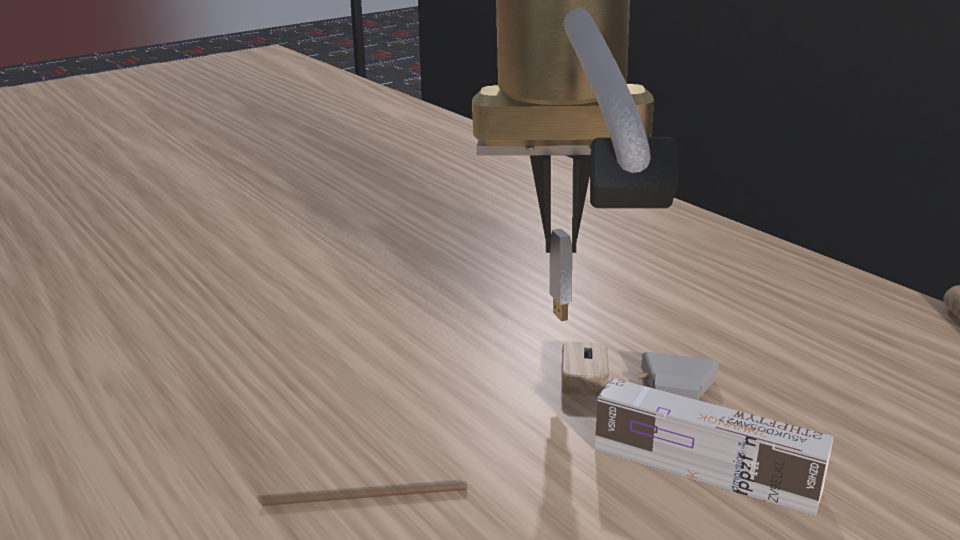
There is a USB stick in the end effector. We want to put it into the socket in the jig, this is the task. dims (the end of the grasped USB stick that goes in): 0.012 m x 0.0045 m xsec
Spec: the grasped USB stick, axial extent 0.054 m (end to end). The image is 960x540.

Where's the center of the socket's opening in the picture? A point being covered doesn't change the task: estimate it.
(588, 353)
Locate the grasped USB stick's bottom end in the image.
(560, 316)
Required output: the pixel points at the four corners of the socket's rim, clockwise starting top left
(583, 347), (592, 347), (592, 358), (584, 358)
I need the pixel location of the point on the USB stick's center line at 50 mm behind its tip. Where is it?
(560, 238)
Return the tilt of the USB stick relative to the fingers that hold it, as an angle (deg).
0°
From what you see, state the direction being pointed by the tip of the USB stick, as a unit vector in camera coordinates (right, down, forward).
[0.03, 0.90, 0.43]
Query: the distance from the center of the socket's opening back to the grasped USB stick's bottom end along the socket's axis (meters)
0.0212 m
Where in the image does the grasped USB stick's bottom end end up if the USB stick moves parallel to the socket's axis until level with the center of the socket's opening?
(559, 347)
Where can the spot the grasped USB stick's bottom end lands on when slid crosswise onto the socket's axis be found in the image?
(589, 322)
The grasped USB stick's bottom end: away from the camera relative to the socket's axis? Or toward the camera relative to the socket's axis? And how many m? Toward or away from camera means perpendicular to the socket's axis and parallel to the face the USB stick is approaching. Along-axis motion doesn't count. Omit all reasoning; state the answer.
away, 0.0049 m
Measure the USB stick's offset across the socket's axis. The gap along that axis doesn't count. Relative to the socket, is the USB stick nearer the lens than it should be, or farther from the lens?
Farther
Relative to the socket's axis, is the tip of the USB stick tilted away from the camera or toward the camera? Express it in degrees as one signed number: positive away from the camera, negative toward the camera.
-1
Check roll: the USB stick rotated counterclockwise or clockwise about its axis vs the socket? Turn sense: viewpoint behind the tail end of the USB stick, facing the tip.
counterclockwise
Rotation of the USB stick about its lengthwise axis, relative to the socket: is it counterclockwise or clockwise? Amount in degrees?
counterclockwise, 26°
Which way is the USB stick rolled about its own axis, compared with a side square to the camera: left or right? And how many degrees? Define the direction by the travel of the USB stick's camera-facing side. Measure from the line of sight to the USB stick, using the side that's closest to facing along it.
right, 25°
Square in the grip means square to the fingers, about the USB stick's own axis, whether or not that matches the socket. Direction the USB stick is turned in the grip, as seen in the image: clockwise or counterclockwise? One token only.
counterclockwise
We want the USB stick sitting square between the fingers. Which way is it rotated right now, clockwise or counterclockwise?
Right now it's rotated counterclockwise, by 26°.
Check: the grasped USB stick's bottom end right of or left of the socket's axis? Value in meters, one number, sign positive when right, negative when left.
-0.0173
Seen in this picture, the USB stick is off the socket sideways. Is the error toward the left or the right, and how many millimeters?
Toward the left, 17.3 mm
